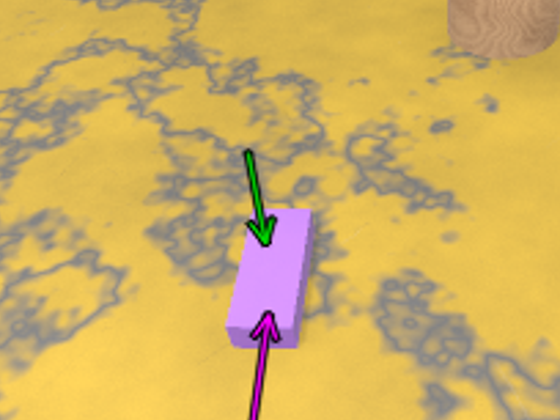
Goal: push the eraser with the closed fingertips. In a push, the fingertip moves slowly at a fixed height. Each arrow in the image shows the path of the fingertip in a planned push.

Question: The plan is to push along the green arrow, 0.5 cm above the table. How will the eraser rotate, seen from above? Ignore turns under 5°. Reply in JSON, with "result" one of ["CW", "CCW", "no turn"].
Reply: {"result": "no turn"}
